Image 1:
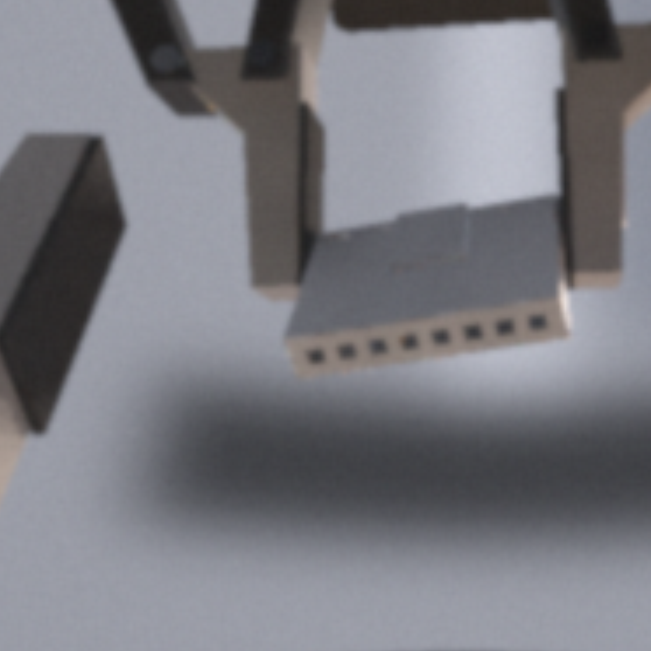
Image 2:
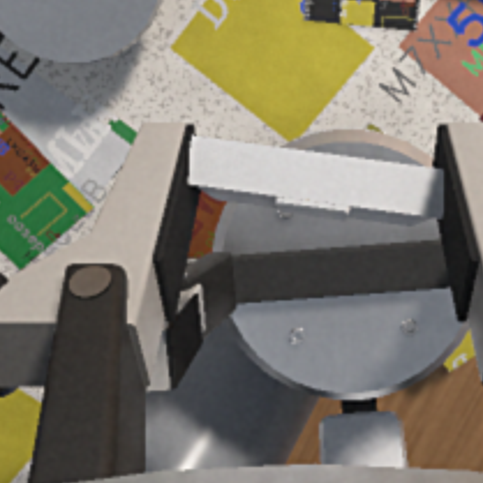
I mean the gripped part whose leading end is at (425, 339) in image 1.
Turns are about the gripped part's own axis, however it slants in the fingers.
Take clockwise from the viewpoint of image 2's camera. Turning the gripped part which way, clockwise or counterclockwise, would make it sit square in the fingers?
Counterclockwise

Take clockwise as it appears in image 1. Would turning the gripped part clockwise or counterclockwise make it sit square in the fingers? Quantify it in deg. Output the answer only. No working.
Clockwise, 8 deg
